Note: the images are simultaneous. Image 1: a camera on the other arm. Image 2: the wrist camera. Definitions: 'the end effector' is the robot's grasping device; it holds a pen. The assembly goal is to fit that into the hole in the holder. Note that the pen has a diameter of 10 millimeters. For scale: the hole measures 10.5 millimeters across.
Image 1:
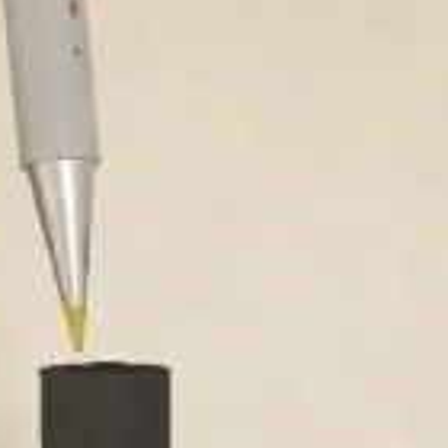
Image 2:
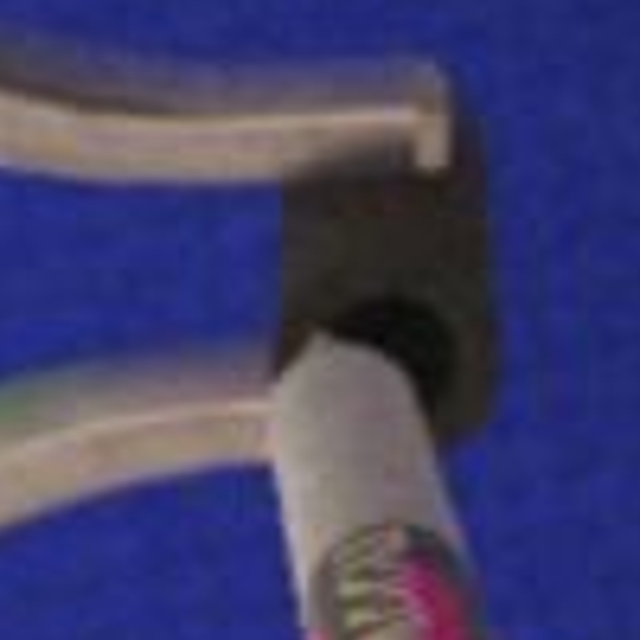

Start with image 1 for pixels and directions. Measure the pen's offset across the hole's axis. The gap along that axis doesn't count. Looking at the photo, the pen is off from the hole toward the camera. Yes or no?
Yes
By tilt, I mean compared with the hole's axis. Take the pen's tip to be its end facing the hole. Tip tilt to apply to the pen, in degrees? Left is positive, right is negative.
+5°
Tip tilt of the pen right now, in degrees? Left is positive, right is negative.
-5°
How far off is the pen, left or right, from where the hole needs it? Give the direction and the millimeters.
3.2 mm left
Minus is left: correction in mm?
3.2 mm
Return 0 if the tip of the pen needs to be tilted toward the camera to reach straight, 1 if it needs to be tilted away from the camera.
1
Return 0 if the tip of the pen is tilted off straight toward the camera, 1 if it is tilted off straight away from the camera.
0
